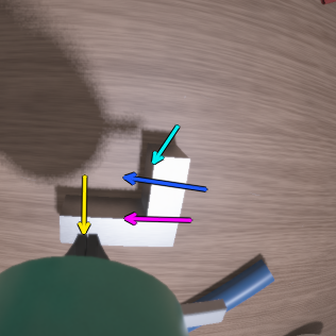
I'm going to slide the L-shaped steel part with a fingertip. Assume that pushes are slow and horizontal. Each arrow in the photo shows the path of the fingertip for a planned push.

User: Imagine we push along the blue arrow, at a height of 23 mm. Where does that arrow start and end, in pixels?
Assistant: From (205, 189) to (125, 177)

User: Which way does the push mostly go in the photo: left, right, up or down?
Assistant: left

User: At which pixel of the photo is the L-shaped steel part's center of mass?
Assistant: (133, 207)

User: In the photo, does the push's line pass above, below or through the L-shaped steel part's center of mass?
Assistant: Above it

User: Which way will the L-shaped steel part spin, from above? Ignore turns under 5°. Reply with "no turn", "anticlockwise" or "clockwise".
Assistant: anticlockwise
